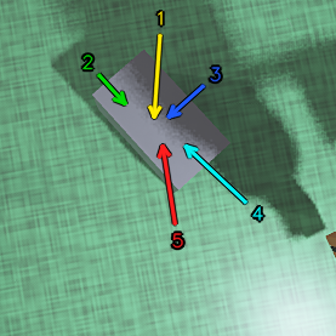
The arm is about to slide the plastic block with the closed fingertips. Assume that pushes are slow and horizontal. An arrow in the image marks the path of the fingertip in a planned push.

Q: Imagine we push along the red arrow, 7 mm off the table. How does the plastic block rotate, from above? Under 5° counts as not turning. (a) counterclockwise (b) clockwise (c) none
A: a
